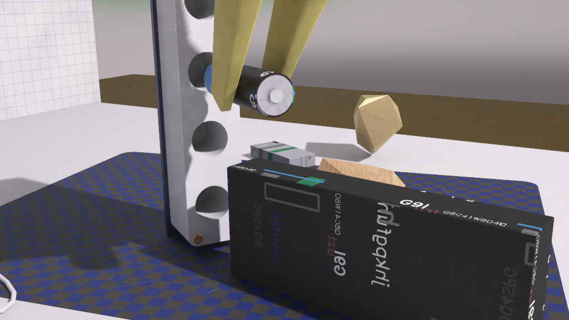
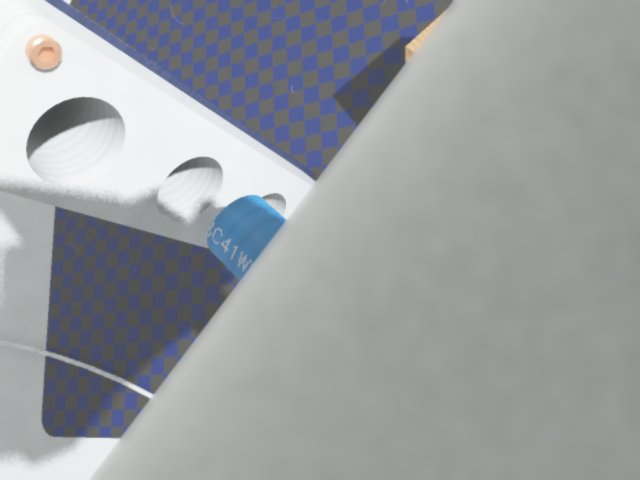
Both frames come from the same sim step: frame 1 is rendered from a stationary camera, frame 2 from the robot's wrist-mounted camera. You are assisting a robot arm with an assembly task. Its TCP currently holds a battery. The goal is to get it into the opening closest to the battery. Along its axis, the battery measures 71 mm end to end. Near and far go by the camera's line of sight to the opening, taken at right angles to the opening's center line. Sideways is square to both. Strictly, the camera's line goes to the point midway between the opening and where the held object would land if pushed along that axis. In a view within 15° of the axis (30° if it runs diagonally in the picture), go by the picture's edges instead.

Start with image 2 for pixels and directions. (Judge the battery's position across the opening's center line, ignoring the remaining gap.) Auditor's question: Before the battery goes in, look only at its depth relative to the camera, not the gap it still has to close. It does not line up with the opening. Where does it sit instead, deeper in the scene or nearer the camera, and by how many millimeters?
Deeper in the scene, 1.6 mm

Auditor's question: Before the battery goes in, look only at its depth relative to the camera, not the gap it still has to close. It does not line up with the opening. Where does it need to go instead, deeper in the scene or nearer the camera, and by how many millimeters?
Nearer the camera, 1.6 mm

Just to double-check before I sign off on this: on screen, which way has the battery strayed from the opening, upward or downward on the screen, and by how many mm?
Upward, 1.8 mm

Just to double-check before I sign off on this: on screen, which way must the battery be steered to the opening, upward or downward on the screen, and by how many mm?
Downward, 1.8 mm
